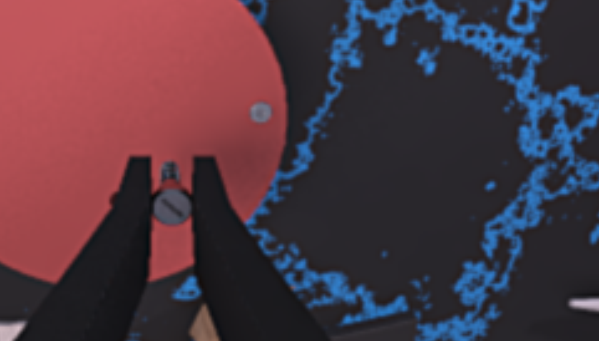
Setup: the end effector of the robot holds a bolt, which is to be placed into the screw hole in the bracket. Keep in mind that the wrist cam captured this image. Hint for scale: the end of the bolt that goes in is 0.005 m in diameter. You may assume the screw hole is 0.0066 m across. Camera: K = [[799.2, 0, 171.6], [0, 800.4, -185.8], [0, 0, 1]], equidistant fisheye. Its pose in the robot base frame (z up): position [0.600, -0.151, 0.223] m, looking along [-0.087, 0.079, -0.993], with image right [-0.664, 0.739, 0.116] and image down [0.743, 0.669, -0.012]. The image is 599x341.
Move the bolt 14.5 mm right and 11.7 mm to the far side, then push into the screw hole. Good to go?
Not yet. That move goes the wrong way. Tilt the bolt's back end 4° right and 6° to the far side, pivoting on its tip. Shift the bolt 14.5 mm left and 11.7 mm to the far side. Then slide it straight in.
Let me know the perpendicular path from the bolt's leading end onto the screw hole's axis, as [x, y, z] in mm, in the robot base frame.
[18.6, 0.1, 0.0]
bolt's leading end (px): [169, 169]
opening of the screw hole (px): [121, 200]
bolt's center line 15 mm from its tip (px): [171, 188]
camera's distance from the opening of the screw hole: 23.0 cm
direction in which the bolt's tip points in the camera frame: [-0.02, 0.11, 0.99]
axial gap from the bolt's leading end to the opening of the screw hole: 9.7 mm
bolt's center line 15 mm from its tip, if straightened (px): [176, 193]
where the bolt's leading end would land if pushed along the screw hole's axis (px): [165, 154]
